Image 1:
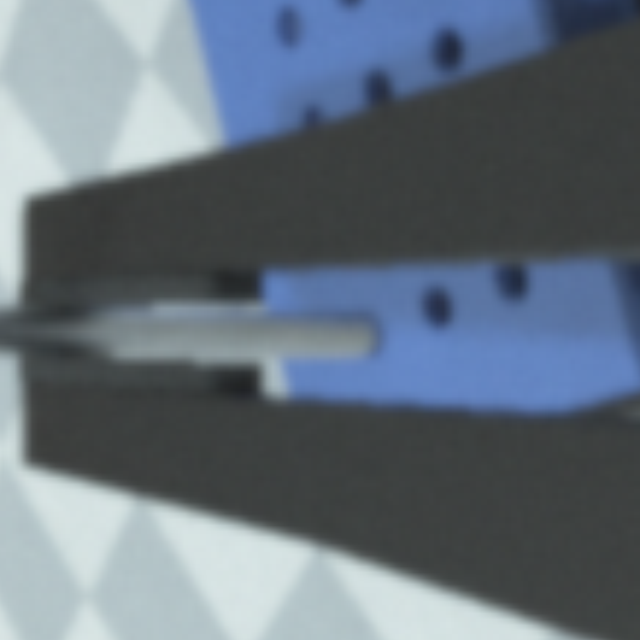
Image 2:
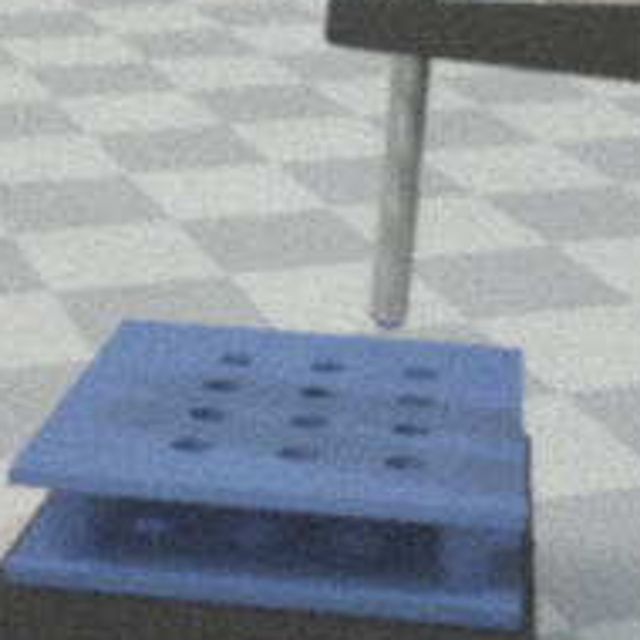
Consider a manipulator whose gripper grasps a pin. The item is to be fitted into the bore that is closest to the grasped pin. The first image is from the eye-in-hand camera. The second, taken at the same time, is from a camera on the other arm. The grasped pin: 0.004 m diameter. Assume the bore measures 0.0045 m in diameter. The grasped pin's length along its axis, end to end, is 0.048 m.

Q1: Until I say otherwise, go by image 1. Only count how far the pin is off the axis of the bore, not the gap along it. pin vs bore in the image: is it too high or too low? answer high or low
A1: low

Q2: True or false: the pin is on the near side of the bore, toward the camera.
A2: False

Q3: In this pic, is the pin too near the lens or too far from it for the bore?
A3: Too far

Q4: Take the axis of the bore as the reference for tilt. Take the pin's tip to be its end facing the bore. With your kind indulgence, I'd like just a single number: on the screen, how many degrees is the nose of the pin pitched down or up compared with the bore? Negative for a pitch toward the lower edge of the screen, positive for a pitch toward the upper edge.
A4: -8°

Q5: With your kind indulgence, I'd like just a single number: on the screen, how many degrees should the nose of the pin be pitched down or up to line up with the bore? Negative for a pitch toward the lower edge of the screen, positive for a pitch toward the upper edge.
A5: +8°

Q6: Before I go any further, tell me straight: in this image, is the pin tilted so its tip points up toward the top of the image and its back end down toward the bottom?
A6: No
